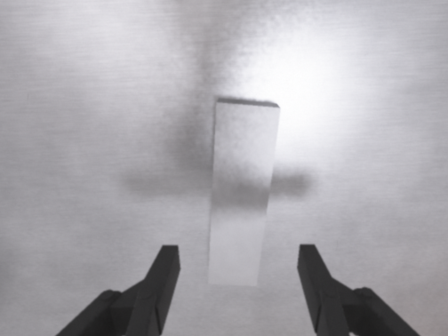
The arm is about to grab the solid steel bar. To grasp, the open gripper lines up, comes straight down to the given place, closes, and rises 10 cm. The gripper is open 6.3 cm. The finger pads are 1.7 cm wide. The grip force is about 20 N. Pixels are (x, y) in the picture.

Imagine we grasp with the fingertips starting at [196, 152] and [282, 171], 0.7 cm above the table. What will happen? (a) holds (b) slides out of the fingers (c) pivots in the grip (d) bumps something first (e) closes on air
c
